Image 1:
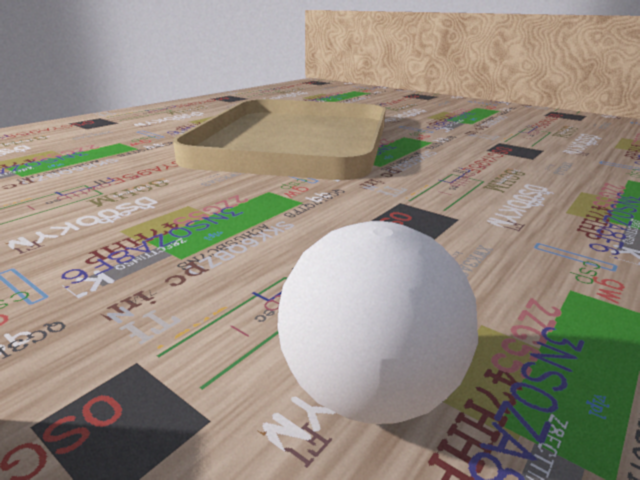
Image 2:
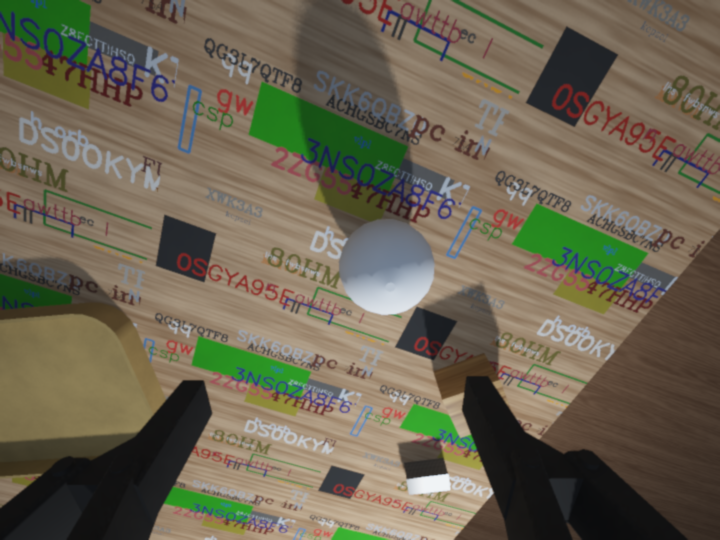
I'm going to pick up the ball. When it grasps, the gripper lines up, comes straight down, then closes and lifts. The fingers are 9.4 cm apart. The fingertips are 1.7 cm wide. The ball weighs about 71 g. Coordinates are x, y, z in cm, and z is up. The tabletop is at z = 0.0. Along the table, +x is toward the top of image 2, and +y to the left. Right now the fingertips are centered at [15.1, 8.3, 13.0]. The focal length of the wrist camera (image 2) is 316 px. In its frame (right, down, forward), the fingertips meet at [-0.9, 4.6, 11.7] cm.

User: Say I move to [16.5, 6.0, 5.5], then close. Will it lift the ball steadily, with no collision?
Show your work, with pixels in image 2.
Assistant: Open fingertips: [302, 280] and [467, 278]
Their height above the table: 5.5 cm
Way in: clear.
The fingers overlap it by 0.5 cm from their tips.
They meet a corner or a slope.
That's too steep for friction to hold.
Answer: No

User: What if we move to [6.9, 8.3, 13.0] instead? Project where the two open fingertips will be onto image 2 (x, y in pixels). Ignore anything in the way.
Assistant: [240, 533] and [441, 530]

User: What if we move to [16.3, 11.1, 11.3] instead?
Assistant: [153, 342] and [385, 339]

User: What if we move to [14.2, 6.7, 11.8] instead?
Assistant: [264, 393] and [491, 390]

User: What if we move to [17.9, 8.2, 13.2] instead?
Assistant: [194, 336] and [479, 332]
